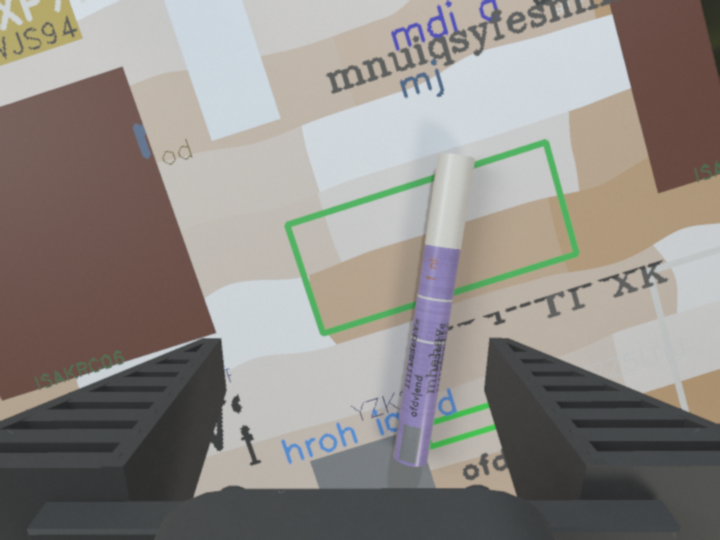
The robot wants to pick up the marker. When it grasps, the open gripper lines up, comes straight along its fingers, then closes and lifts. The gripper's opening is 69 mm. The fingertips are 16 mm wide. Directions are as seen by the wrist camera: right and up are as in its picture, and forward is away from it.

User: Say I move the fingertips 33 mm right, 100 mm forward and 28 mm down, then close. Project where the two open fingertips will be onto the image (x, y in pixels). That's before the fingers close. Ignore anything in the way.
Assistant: (355, 385) and (505, 385)

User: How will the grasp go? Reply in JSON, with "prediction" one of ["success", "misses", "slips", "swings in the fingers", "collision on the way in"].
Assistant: {"prediction": "success"}
